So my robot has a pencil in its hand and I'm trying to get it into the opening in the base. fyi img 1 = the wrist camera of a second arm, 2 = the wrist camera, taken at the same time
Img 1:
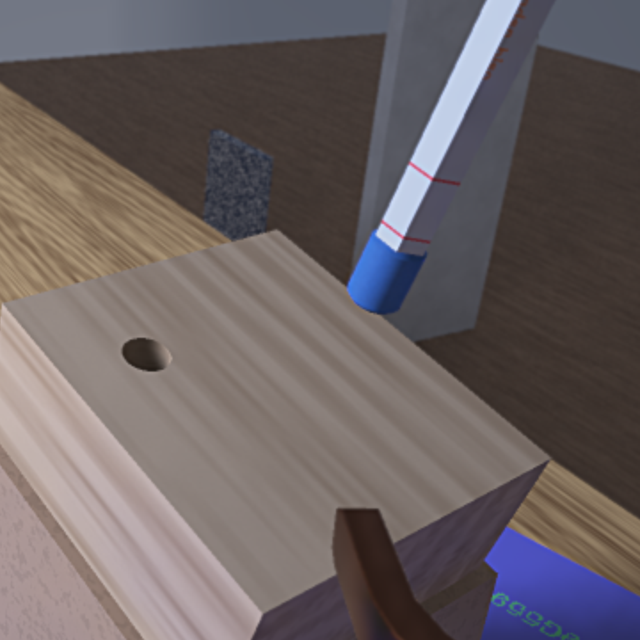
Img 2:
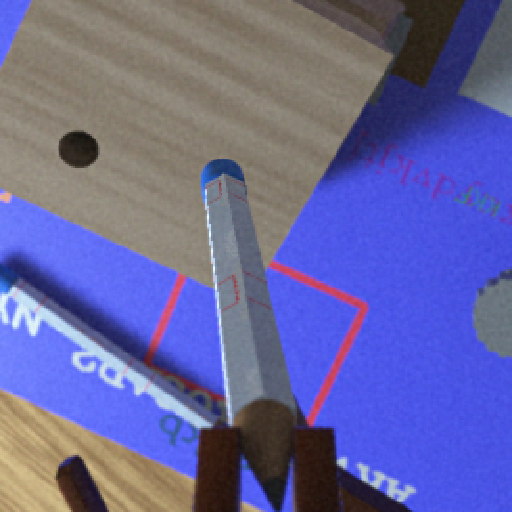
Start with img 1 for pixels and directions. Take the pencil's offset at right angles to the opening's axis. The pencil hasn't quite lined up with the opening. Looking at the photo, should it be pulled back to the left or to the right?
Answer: It should be pulled back to the left.

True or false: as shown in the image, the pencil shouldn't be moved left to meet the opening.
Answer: False

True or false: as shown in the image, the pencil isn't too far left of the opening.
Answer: True

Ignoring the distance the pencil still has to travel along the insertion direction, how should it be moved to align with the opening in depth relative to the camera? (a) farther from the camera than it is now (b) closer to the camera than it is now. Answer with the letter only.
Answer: a

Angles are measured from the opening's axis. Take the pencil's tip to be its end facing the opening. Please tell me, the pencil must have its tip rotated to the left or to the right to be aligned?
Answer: To the right.

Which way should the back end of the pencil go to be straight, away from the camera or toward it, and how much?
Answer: Toward the camera, 2 degrees.

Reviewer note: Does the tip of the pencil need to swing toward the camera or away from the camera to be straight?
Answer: The tip needs to swing 2° away from the camera.

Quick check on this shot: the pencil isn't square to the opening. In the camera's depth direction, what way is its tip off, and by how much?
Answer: Toward the camera, 2°
